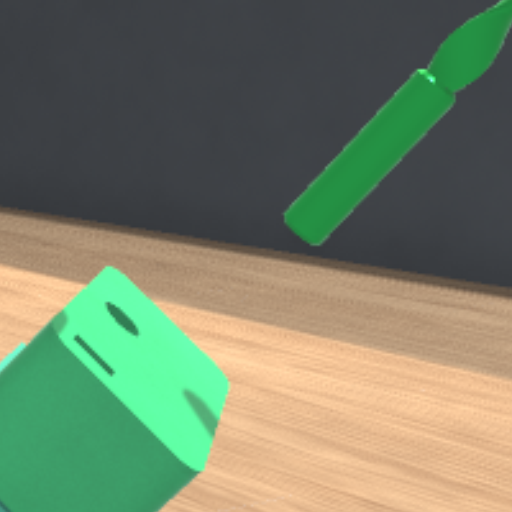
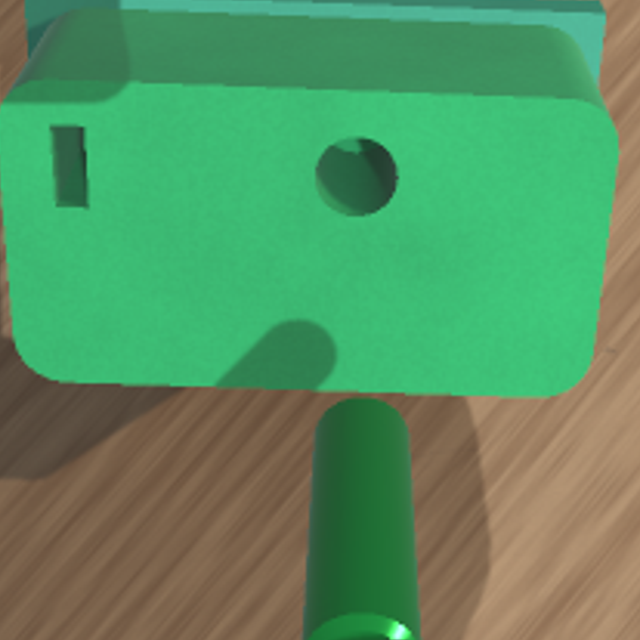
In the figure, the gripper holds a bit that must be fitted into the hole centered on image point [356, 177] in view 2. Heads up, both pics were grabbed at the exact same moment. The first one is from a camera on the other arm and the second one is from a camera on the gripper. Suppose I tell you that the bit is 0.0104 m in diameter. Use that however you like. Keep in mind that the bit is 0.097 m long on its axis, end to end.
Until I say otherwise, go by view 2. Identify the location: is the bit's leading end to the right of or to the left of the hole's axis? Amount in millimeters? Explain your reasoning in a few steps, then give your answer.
Leading end at (361, 435), hole at (356, 177)
Gap along the axis ≈ 42.4 mm
Pushed straight in, it lands at (360, 276)
Its miss has a component of 3.8 px to the right
Scale that way ≈ 7.68 px/mm
Offset = 3.8 / 7.68 = 0.5 mm
Answer: Right, 0.5 mm
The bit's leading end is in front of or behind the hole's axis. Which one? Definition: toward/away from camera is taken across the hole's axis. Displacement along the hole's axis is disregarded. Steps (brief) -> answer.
View 2: leading end at (361, 435), hole at (356, 177)
View 1: leading end at (298, 232), hole at (122, 319)
Let g be the gap along the axis, d the offset away from view 2's camera, and s the offset to the right in view 2
s ≈ 0.5 mm
In view 2 it looks 27.7 mm out along the axis: 0.35 g + 0.94 d = 27.7
In view 1 it looks 41.4 mm out along the axis: 0.97 g + 0.02 d + 0.26 s = 41.4
Solving: g = 42.3 mm, d = 13.7 mm
Answer: Behind
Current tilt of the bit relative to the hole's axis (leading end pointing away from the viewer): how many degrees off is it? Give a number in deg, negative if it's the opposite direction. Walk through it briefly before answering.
If it were straight, the bit would be seen about 30° from end-on
It's seen about 27° from end-on
Its back end leans 30 - 27 = 3° toward the viewer, so its leading end points away from the viewer
Answer: +3
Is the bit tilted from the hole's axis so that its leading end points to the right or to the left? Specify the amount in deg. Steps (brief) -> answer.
Leading end at (361, 435)
30 mm back along its center line: (361, 583)
If it were straight, that would be at (362, 596)
The difference has a component of 1.0 px to the left
At about 10.82 px/mm, that's 1.0 / 10.82 = 0.1 mm
Its back end leans asin(0.1 / 30) = 0° that way
Answer: 0°
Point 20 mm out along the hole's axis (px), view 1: (182, 259)
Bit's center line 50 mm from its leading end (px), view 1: (460, 59)
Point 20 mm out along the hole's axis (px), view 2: (356, 238)
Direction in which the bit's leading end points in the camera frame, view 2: [0.00, -0.48, 0.88]
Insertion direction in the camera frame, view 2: [0.00, -0.52, 0.86]
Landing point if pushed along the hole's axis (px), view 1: (165, 360)
